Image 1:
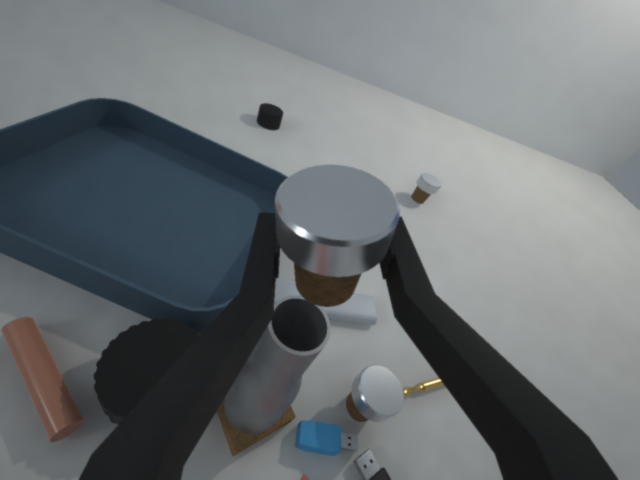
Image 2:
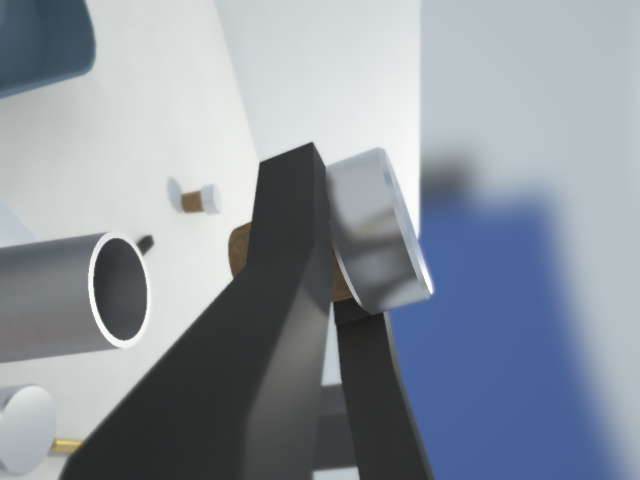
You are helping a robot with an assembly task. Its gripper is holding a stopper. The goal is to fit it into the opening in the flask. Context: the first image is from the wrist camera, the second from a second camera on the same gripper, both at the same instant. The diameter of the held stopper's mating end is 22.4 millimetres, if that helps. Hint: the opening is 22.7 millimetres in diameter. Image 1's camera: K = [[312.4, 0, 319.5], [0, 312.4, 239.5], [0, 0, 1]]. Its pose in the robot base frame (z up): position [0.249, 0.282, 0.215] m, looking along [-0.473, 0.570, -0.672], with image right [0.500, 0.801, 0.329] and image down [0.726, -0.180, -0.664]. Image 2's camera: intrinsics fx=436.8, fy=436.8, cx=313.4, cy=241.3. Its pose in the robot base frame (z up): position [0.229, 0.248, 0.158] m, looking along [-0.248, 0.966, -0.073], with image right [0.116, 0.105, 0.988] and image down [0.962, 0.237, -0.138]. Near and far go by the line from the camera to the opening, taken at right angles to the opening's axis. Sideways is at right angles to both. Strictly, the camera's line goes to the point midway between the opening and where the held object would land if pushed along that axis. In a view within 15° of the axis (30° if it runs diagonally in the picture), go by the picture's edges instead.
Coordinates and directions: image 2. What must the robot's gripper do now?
Tilt the stopper's tail end 9° down in the image and 11° away from the camera, pivoting on its leading end. Then push it straight in.
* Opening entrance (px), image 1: [300, 323]
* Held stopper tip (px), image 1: [325, 280]
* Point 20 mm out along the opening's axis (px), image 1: [316, 295]
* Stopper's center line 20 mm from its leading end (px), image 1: [332, 238]
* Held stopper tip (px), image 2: [252, 271]
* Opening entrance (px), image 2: [123, 288]
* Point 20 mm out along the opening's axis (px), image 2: [211, 276]
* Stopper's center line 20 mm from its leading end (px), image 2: [338, 243]
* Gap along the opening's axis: 29.2 mm
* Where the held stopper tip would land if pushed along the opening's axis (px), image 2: [123, 288]
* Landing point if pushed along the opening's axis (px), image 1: [300, 323]
